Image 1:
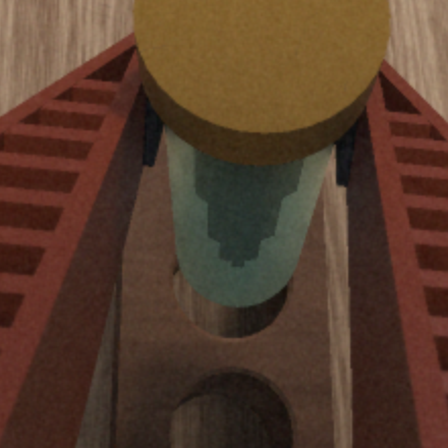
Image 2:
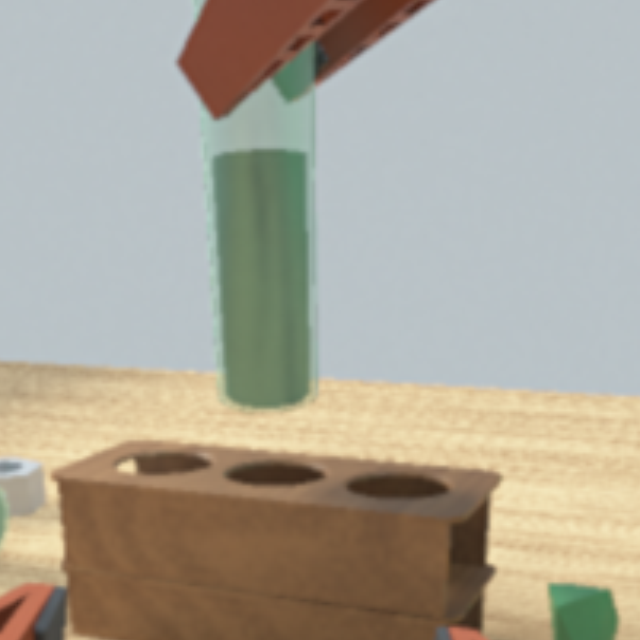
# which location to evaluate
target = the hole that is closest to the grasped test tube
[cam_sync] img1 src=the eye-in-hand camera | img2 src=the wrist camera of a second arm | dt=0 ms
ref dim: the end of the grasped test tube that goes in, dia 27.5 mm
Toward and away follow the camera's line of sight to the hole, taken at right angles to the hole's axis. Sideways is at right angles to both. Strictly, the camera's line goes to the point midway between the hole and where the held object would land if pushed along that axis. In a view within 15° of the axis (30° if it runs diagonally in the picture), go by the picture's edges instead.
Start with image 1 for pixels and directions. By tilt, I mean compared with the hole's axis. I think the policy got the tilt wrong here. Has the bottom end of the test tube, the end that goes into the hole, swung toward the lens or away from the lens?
away
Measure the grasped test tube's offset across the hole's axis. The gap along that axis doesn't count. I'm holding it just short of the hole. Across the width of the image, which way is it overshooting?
To the left.
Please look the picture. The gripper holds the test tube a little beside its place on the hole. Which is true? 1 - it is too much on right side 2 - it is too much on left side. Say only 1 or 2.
2
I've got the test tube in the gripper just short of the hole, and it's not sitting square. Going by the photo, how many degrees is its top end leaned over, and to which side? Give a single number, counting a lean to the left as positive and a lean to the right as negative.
6°
